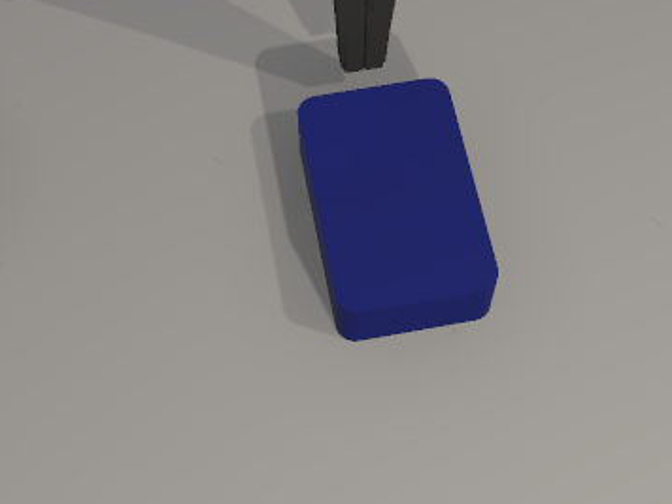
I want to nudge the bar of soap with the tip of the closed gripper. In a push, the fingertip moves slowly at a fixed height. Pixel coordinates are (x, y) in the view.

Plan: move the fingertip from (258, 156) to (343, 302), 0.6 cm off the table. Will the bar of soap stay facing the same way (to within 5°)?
No.
